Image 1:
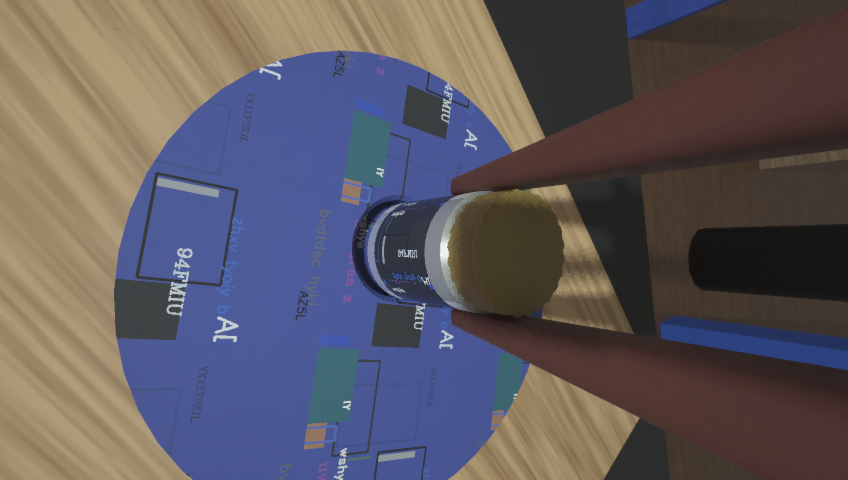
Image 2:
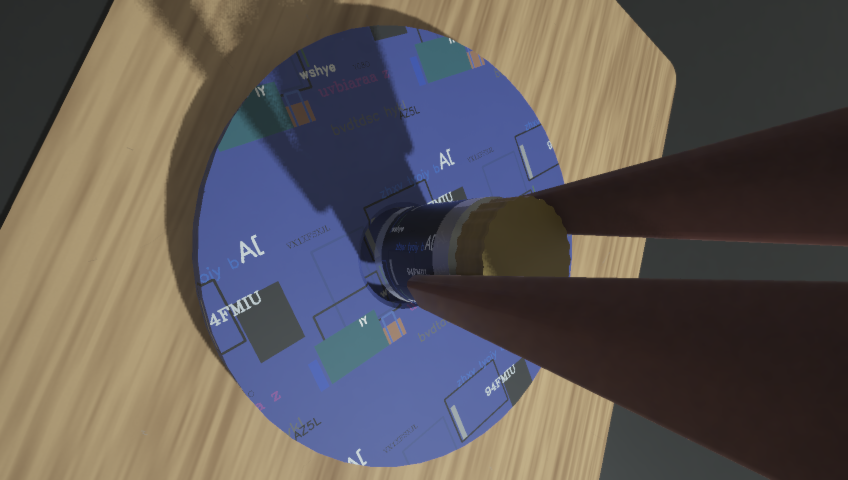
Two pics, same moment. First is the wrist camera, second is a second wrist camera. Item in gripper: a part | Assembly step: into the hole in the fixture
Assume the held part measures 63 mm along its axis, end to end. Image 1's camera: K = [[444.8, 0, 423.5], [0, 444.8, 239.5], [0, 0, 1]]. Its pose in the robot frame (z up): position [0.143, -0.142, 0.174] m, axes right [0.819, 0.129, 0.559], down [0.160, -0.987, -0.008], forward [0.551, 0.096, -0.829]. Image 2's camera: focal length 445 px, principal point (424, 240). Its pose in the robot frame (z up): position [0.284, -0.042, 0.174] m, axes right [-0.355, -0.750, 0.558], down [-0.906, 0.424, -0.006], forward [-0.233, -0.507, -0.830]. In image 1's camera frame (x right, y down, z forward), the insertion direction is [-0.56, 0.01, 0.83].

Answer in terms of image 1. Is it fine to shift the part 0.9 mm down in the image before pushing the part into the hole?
Not yet. That move goes the wrong way. Move the part 0.9 mm up in the image. Then slide it straight in.
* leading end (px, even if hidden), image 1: (408, 250)
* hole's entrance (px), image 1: (401, 248)
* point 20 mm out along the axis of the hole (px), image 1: (428, 249)
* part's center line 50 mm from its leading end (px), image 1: (492, 252)
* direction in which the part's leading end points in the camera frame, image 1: [-0.56, 0.01, 0.83]
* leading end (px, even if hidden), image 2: (414, 253)
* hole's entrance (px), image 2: (406, 255)
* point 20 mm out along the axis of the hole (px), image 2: (434, 256)
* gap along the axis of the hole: 5.3 mm
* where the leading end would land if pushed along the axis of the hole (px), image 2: (407, 253)
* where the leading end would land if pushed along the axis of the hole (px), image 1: (401, 250)

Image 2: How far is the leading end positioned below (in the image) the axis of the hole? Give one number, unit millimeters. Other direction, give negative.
-0.7

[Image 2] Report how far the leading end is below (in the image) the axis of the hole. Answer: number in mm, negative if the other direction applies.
-0.7
